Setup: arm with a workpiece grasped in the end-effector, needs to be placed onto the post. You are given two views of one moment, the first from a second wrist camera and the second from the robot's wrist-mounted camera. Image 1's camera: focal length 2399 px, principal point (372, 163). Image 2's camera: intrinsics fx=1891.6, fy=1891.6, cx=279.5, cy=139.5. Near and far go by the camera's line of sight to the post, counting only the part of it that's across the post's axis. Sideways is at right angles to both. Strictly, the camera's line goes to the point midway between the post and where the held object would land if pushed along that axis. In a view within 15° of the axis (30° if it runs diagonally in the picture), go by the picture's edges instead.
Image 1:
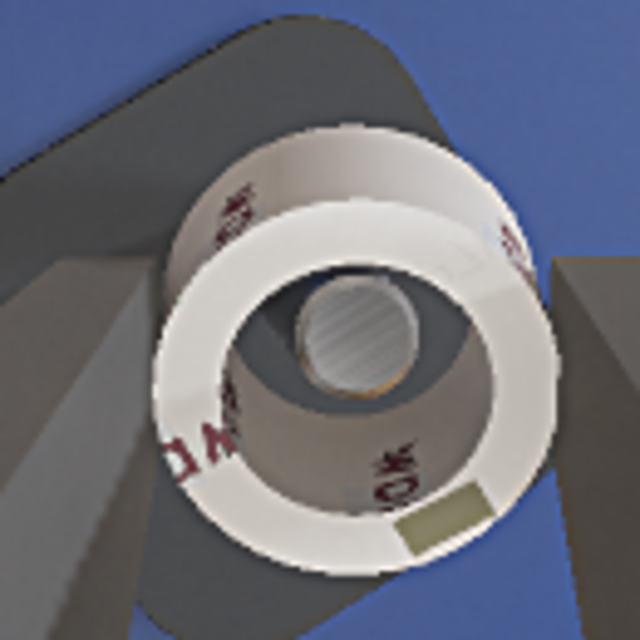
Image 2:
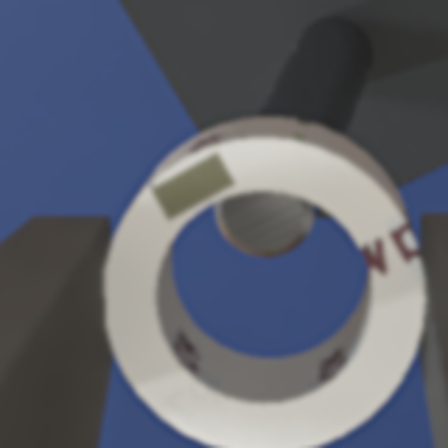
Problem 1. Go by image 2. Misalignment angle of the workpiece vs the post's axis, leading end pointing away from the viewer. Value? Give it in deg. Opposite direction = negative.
14
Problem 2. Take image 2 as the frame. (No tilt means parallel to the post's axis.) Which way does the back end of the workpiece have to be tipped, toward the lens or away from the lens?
Away from the lens
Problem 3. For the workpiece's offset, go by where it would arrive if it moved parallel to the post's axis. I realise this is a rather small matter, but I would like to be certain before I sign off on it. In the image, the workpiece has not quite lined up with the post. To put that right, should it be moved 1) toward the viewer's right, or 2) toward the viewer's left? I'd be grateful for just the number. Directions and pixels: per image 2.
2
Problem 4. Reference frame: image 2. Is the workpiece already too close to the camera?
No
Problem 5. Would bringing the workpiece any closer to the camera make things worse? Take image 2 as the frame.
No
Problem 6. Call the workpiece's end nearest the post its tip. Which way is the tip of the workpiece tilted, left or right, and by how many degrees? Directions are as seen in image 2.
Left, 2 degrees
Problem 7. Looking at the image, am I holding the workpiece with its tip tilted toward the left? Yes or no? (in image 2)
Yes
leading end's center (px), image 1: (349, 301)
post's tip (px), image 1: (358, 339)
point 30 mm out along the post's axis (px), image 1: (433, 419)
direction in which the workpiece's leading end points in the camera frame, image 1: [-0.04, -0.32, 0.95]
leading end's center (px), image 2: (269, 261)
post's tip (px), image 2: (262, 213)
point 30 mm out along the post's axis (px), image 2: (203, 344)
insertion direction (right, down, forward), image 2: [0.16, -0.33, 0.93]
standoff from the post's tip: 3.6 mm
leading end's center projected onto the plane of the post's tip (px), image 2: (275, 247)
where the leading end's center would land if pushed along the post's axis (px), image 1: (342, 294)
